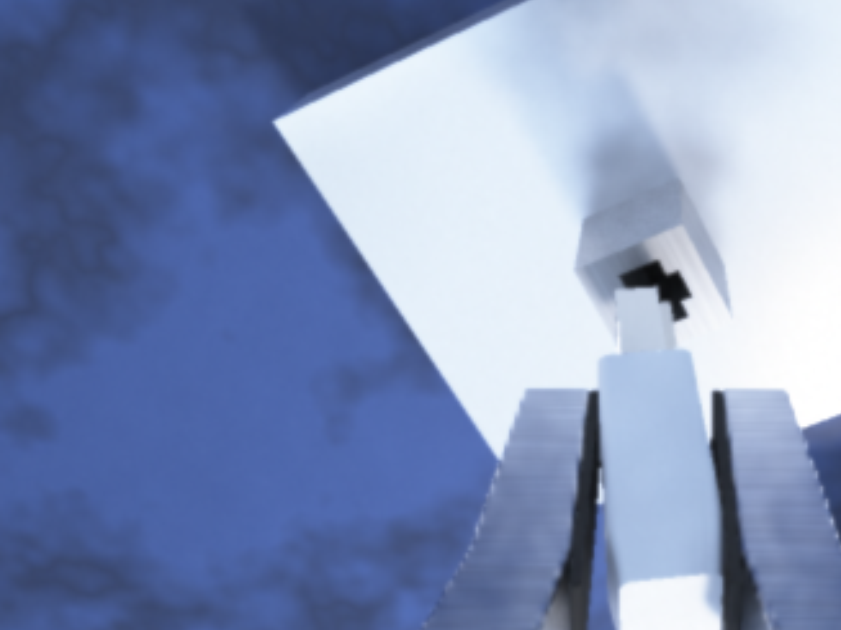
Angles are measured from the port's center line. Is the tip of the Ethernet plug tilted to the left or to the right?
The tip is tilted to the left.

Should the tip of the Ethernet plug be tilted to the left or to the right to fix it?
The tip should be tilted to the right.

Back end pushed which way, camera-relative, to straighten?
Toward the camera.

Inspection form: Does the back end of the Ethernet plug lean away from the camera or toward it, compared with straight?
The back end leans 8° away from the camera.

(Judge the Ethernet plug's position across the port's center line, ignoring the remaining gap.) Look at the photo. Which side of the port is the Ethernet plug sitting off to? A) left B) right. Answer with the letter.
A

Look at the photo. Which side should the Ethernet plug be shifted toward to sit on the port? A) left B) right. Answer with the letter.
B

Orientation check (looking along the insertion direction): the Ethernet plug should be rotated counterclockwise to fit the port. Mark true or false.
True
